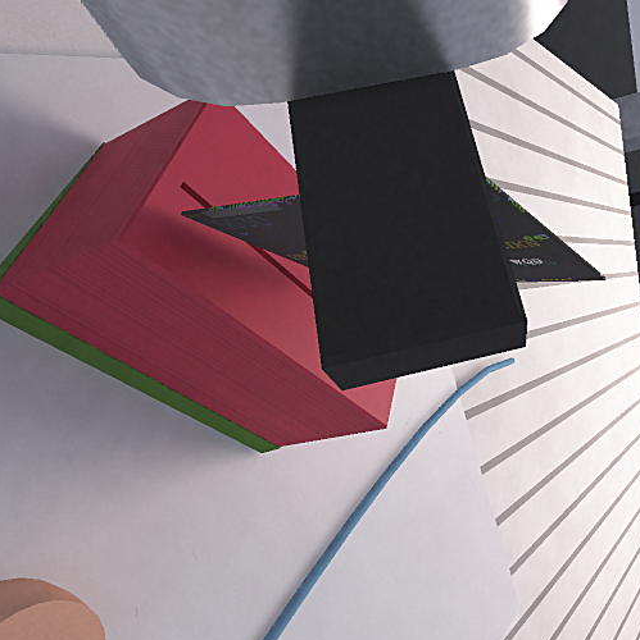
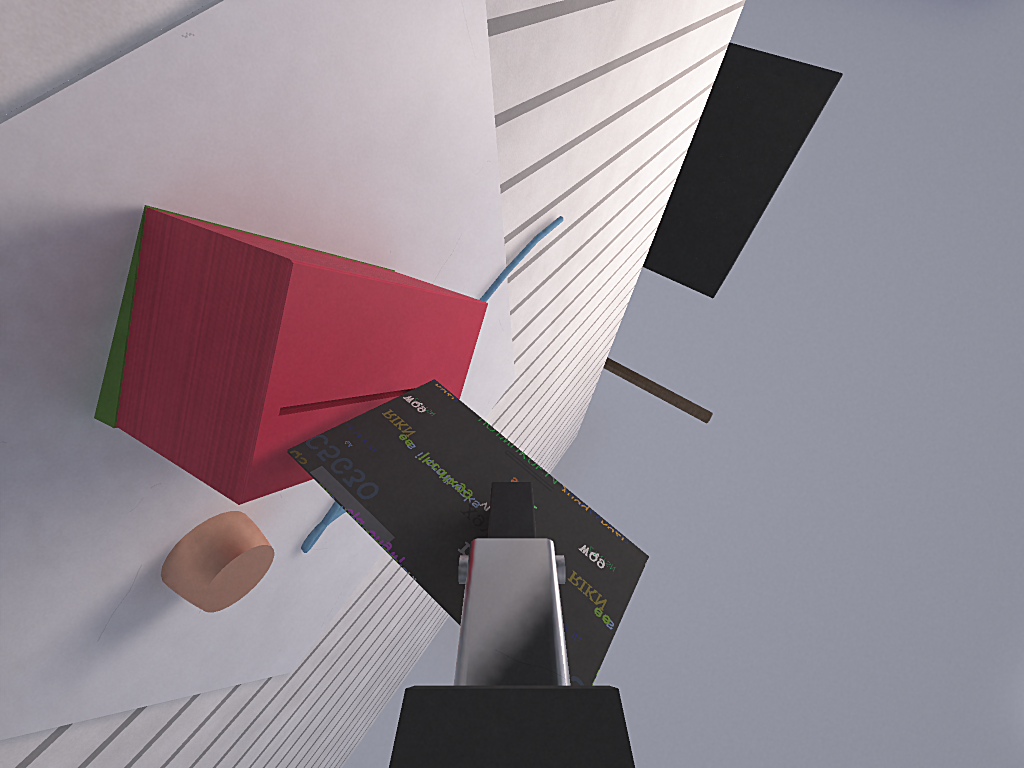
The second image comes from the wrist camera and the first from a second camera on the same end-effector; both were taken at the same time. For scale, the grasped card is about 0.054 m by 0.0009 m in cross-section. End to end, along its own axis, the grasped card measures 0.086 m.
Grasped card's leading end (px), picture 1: [277, 253]
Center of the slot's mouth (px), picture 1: [264, 254]
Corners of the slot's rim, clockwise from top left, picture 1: [184, 182], [330, 306], [328, 312], [180, 187]
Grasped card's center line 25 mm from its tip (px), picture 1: [339, 249]
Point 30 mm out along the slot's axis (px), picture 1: [349, 225]
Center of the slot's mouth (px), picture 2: [359, 399]
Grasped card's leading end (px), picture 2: [372, 409]
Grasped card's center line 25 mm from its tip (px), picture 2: [434, 465]
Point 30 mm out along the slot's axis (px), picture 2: [445, 439]
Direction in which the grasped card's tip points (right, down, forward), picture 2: [-0.76, -0.60, 0.26]
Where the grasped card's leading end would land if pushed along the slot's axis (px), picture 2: [359, 403]
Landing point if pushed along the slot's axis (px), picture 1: [263, 258]
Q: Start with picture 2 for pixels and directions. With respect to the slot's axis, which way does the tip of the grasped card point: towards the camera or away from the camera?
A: Towards
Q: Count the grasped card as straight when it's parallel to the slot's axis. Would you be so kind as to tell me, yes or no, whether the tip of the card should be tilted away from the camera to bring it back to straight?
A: Yes
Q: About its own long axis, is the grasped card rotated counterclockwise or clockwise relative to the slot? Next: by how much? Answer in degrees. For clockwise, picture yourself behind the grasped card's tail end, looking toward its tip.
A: Counterclockwise, 18°
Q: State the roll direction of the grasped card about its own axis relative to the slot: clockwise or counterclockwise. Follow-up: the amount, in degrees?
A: Counterclockwise, 18°
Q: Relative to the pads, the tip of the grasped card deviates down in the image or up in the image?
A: Up
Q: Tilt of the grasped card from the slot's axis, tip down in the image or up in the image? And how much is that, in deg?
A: Up, 15°
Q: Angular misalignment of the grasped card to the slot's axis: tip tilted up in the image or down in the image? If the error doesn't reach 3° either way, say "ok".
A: Up
